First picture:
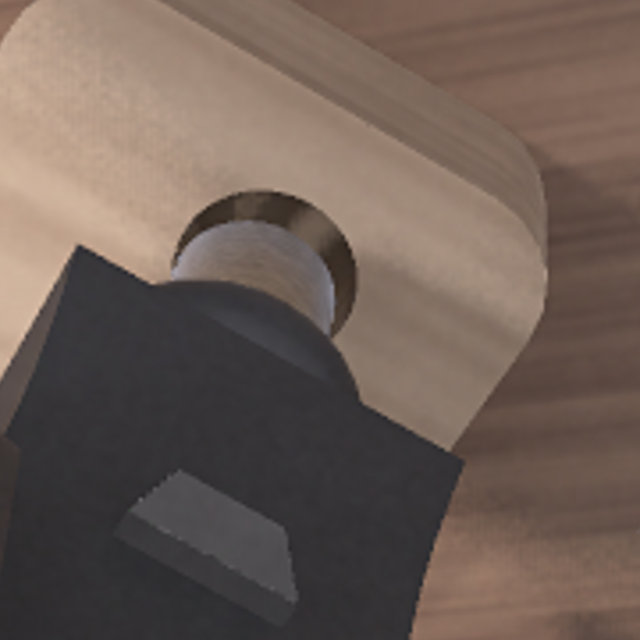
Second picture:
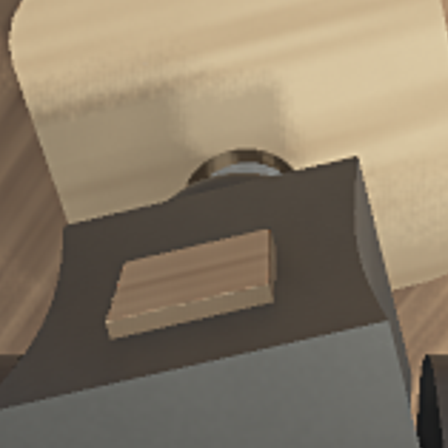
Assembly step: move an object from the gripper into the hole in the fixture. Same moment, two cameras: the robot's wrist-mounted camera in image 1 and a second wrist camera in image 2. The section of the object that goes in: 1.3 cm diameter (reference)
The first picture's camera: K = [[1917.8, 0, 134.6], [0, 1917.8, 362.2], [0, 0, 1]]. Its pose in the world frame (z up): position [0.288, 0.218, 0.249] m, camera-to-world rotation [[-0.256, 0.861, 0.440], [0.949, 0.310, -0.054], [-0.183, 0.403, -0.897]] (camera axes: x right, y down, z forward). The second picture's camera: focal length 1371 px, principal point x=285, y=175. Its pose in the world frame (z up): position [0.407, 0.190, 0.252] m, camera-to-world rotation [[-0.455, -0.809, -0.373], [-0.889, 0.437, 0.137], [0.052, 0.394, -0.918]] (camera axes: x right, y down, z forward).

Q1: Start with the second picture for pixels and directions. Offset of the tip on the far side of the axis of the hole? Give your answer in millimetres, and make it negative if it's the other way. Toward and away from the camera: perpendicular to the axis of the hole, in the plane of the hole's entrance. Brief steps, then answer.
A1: The second picture: tip at x=248, y=215, hole at x=245, y=207
The first picture: tip at x=253, y=292, hole at x=263, y=278
Let g be the gap along the axis, d the offset away from the second picture's camera, and s the offset to the right in the second picture
s ≈ 0.3 mm
In the second picture it looks 0.9 mm out along the axis: 0.42 g + 0.91 d = 0.9
In the first picture it looks 1.3 mm out along the axis: 0.38 g - 0.84 d - 0.37 s = 1.3
Solving: g = 2.9 mm, d = -0.4 mm
So: -0.4
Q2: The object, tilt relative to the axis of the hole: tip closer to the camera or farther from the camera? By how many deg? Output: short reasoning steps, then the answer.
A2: If it were straight, the object would be seen about 25° from end-on
It's seen about 19° from end-on
Its rear end leans 25 - 19 = 6° closer to the camera, so its tip points farther from the camera
So: 6 degrees farther
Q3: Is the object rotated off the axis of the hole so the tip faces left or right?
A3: Right
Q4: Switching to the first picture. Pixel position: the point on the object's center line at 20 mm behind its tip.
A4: x=206, y=428
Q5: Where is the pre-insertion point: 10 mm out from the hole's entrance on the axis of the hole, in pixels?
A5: x=247, y=327
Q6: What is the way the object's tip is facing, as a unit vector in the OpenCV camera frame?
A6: [0.22, -0.50, 0.84]
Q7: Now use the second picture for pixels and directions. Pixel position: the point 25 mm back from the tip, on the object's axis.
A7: x=241, y=298
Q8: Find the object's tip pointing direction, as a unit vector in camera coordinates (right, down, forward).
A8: [0.00, -0.29, 0.96]
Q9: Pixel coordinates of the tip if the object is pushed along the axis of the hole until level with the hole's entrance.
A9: x=247, y=204
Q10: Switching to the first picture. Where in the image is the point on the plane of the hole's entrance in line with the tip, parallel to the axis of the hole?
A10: x=258, y=278
